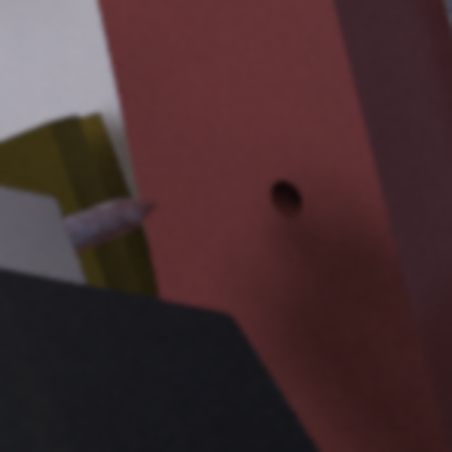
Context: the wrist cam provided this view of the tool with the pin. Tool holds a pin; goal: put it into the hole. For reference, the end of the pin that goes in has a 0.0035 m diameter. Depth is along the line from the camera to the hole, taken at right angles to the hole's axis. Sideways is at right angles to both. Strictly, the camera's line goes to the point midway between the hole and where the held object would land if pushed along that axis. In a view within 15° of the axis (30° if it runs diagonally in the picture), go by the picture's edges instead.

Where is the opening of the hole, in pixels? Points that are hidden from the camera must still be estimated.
[286, 198]
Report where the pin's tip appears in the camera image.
[155, 203]
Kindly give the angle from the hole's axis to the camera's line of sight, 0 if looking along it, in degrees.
35°
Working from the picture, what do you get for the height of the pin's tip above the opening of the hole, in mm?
19.5 mm
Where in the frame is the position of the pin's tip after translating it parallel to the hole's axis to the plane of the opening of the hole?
[252, 168]
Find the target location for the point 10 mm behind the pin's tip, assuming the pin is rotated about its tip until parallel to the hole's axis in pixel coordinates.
[98, 223]
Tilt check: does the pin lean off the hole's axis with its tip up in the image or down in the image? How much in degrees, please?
Up, 1°
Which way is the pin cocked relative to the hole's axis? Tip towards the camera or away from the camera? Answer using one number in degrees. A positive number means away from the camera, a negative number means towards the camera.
-1
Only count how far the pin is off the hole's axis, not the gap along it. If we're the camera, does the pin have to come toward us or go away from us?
toward us
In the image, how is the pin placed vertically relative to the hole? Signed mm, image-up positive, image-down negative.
+4.4 mm
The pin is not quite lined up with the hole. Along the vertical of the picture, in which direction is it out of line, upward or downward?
Upward
